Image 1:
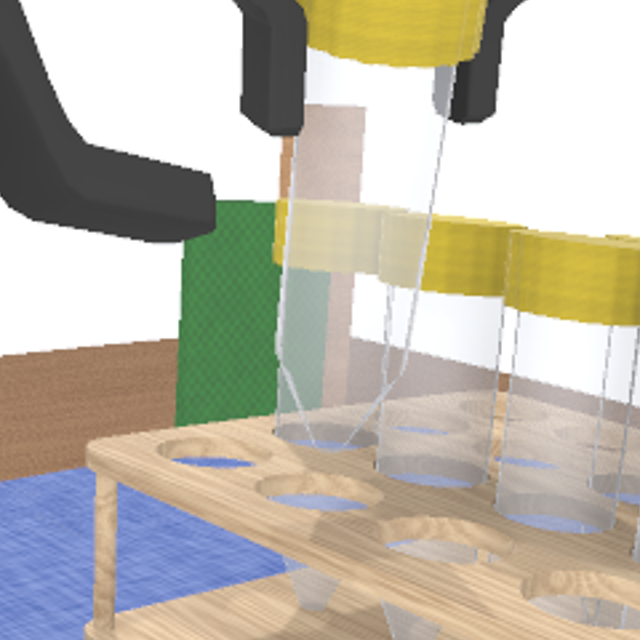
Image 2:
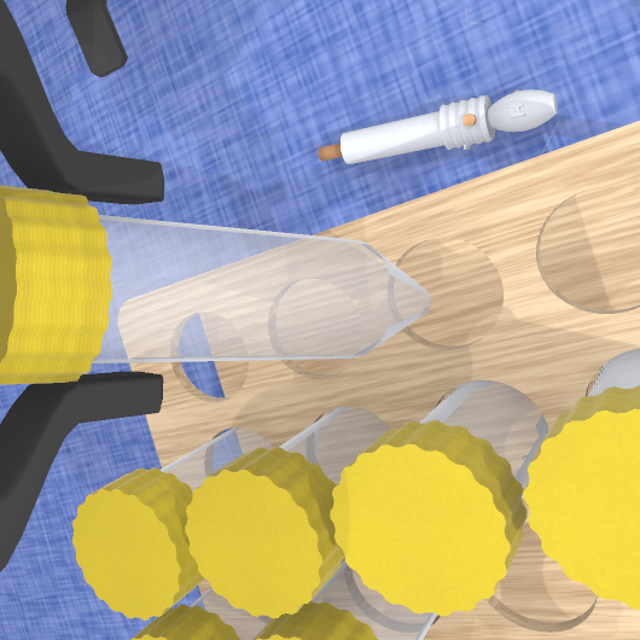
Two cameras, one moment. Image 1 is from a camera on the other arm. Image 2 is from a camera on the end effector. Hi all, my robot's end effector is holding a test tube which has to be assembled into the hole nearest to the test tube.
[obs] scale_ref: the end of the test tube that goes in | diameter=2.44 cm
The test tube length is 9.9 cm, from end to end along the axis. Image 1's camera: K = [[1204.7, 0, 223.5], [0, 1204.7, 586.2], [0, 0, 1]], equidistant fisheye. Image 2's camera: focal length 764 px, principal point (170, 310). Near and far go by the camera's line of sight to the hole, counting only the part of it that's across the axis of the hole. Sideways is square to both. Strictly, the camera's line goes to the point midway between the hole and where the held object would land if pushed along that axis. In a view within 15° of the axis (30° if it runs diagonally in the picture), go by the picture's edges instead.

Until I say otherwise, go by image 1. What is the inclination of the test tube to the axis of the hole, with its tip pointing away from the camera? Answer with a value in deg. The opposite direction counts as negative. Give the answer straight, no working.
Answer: 25.0
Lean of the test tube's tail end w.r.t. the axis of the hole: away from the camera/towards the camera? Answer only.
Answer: towards
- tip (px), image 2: (419, 301)
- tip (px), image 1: (328, 443)
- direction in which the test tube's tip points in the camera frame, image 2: [0.85, 0.02, 0.53]
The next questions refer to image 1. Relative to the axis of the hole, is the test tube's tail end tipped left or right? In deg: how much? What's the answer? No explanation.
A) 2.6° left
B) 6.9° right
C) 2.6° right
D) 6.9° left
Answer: C
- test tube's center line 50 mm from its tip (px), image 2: (238, 294)
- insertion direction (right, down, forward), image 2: [0.57, -0.16, 0.81]
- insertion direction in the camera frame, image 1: [-0.05, 0.93, 0.36]
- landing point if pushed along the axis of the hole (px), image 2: (433, 295)
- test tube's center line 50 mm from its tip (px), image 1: (358, 219)
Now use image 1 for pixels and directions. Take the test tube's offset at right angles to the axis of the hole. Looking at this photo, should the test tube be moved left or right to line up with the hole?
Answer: It should be moved left.
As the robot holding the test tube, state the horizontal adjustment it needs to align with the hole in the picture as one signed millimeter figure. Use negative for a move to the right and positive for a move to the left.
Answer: +1.2 mm
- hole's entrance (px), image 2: (443, 294)
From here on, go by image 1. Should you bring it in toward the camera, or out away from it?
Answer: Out away from it
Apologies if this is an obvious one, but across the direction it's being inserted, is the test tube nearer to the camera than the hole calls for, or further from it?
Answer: nearer
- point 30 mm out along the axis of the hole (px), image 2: (401, 316)
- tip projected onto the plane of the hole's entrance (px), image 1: (324, 493)
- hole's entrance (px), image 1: (319, 490)
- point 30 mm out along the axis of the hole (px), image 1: (330, 342)
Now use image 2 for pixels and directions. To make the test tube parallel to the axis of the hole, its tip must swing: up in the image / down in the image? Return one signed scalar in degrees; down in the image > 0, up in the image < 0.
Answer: -19.0
